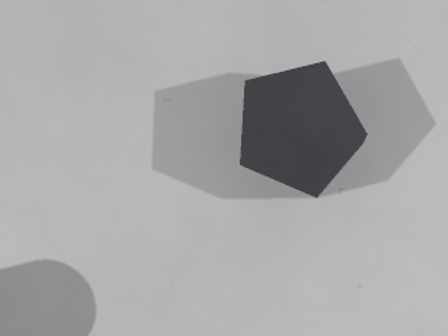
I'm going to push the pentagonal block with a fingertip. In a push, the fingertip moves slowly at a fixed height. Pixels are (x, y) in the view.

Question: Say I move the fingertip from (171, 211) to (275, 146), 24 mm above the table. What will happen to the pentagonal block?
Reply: It slides along with almost no turn.
